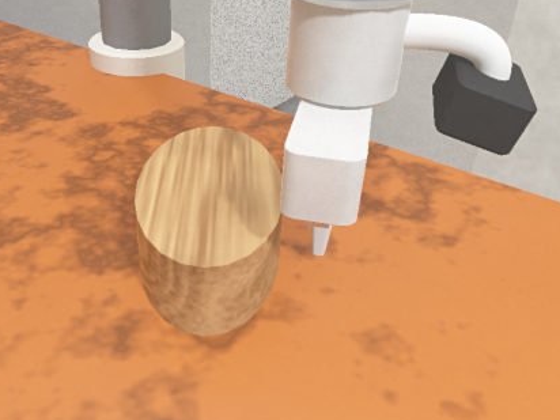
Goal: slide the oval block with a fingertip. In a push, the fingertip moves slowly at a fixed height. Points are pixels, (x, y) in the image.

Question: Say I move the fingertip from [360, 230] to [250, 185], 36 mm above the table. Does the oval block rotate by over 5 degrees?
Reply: Yes.
